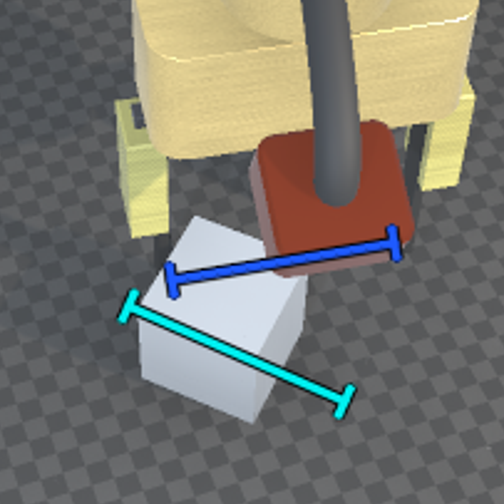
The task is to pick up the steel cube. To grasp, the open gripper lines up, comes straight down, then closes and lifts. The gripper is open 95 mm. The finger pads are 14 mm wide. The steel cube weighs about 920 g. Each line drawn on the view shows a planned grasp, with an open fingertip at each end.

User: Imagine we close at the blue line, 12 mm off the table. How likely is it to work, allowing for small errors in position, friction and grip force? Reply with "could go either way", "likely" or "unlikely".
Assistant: unlikely
